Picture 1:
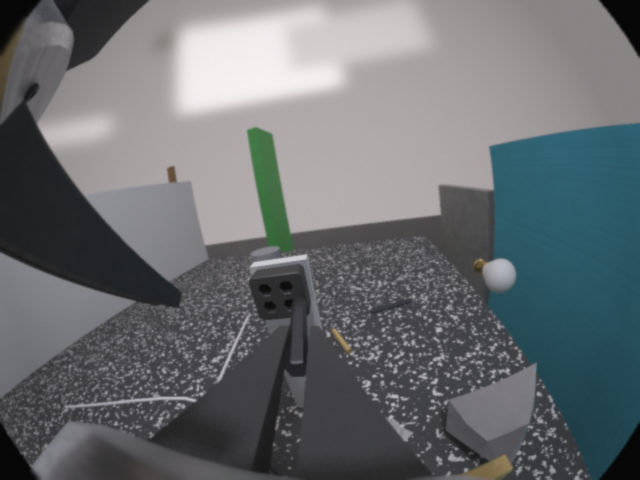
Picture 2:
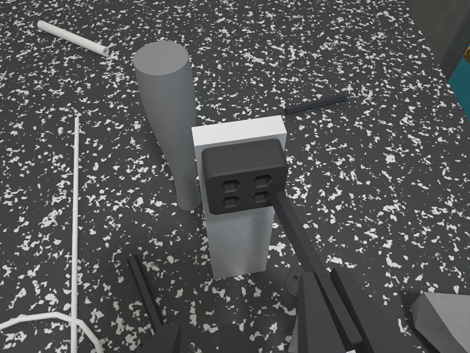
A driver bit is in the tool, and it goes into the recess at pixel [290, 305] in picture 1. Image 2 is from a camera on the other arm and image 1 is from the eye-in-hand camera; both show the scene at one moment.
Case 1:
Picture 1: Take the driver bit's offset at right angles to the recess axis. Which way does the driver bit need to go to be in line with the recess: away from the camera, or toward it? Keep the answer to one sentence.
It needs to go away from the camera.
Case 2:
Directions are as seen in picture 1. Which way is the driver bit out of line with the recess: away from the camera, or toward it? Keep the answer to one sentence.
It is out of line toward the camera.
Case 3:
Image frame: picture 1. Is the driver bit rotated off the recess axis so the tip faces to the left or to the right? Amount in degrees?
4 deg left
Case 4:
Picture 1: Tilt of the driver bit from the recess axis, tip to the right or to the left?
Left
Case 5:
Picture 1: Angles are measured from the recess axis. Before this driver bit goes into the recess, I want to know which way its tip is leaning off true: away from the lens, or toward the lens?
Away from the lens
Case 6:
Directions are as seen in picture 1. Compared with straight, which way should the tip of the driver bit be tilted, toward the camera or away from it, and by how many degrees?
Toward the camera, 9°
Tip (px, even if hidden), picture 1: (299, 301)
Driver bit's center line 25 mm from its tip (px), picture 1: (298, 319)
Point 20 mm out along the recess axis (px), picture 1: (285, 322)
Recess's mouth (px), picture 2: (261, 197)
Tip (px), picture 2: (277, 196)
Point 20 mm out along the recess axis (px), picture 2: (271, 235)
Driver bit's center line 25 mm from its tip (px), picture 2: (300, 241)
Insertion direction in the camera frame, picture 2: [-0.18, -0.80, 0.58]
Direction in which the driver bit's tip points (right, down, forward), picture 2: [-0.30, -0.70, 0.65]
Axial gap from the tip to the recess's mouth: 0.0028 m
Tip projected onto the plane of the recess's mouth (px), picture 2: (275, 191)
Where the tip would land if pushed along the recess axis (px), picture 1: (299, 299)
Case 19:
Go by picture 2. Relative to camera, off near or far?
Near
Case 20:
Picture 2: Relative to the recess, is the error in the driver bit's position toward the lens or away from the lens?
Toward the lens
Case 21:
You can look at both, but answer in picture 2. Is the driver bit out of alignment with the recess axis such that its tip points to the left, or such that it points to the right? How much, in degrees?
8 deg left
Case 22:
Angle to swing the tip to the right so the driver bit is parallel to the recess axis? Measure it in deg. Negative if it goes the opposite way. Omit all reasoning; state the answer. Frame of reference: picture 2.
8
